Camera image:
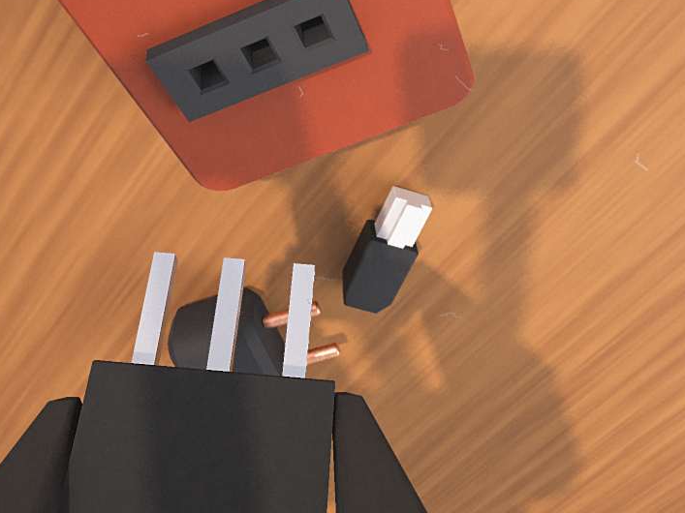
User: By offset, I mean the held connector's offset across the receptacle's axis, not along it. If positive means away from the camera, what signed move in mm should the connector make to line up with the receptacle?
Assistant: -14.3 mm

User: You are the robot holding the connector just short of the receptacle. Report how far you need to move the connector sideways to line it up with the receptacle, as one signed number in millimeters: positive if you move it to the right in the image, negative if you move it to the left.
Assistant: +6.8 mm

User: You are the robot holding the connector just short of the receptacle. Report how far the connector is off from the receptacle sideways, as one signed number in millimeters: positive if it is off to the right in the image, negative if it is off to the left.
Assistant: -6.8 mm

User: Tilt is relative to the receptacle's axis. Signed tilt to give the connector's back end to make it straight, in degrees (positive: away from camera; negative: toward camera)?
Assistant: -19°

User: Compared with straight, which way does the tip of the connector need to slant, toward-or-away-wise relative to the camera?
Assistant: Away from the camera

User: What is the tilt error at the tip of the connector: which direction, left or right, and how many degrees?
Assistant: Right, 10°

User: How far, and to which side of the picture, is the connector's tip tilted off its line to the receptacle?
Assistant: 10° to the right

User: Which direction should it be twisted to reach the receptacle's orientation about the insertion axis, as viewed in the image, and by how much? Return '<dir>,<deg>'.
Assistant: counterclockwise,23
